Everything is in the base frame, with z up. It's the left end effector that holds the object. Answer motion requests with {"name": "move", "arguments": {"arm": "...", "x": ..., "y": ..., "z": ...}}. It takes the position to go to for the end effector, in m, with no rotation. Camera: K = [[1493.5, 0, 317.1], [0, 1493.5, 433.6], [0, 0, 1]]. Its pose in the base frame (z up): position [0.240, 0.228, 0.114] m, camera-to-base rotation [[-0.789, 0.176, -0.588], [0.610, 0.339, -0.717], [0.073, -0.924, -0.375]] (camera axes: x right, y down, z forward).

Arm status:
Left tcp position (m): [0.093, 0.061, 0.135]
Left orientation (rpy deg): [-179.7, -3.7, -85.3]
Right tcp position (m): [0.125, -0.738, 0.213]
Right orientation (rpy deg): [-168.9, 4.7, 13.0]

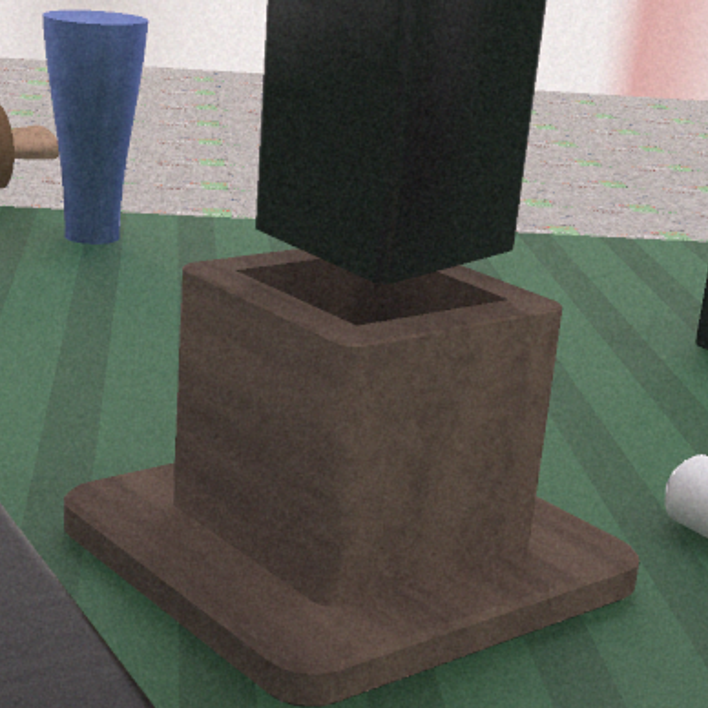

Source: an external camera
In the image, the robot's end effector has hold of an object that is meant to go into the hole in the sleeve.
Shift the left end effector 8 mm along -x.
{"name": "move", "arguments": {"arm": "left", "x": 0.085, "y": 0.061, "z": 0.135}}
